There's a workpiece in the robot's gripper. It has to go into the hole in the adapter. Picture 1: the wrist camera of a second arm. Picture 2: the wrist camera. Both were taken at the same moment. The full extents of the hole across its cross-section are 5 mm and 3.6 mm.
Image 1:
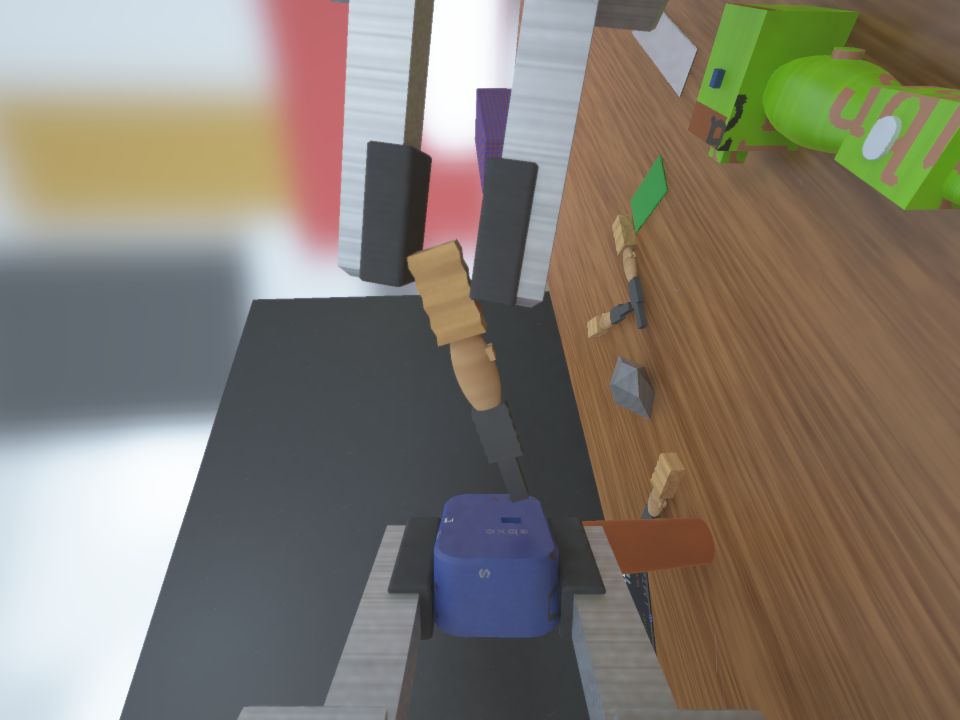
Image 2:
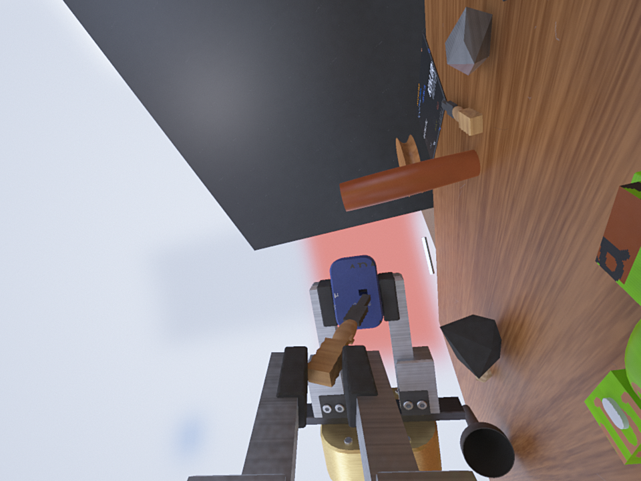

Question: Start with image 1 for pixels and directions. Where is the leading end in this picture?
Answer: (520, 496)
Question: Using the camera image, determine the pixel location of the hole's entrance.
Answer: (511, 520)
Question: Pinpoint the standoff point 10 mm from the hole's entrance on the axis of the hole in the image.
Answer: (511, 480)
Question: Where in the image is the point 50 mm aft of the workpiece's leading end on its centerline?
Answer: (453, 308)
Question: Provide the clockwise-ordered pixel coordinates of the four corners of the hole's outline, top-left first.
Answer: (501, 517), (520, 517), (521, 523), (501, 523)
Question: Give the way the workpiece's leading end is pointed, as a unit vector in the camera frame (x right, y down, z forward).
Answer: [0.31, 0.90, 0.32]
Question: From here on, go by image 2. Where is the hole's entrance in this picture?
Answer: (363, 292)
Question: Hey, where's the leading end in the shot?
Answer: (366, 296)
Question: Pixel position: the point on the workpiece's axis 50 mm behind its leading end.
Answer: (332, 355)
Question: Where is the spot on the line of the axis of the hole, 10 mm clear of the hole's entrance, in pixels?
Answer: (362, 295)
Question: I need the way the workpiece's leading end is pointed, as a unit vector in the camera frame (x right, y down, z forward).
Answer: [0.42, -0.32, 0.85]
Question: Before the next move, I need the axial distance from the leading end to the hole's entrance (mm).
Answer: 7 mm
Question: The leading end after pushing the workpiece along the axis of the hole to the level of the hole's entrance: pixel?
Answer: (367, 294)
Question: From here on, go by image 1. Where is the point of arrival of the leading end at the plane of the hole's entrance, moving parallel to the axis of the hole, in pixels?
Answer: (520, 522)
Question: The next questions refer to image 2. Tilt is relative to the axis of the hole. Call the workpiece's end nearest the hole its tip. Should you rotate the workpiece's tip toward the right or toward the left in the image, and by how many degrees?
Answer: Toward the left, 15°
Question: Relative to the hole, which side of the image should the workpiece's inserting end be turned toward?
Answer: Left
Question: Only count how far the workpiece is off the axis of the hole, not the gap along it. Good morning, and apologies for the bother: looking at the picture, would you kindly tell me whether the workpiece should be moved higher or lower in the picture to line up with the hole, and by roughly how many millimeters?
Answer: Higher, by 1 mm
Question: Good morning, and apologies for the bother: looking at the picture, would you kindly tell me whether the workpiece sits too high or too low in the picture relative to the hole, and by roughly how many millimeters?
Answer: Too low, by 1 mm
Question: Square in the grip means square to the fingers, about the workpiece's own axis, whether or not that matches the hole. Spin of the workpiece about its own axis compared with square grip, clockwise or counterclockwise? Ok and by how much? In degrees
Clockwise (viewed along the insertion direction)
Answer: Hard to tell from this view: somewhere between 3° clockwise and 28° counterclockwise. I'd look again from closer, or from another side.
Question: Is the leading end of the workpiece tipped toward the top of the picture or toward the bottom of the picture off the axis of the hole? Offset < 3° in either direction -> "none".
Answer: up
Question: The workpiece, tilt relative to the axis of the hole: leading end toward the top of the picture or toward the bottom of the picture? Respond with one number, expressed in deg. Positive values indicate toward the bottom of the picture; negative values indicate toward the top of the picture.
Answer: -19
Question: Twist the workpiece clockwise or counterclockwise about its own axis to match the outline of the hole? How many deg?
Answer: Unclear from this view: somewhere between 14° clockwise and 17° counterclockwise. I'd look again from closer, or from another side.
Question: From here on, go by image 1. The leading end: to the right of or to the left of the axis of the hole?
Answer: right
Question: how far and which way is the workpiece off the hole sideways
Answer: 2 mm right
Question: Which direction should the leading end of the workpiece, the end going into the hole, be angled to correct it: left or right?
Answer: left
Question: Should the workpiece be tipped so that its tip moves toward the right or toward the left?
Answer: Its tip should move toward the left.
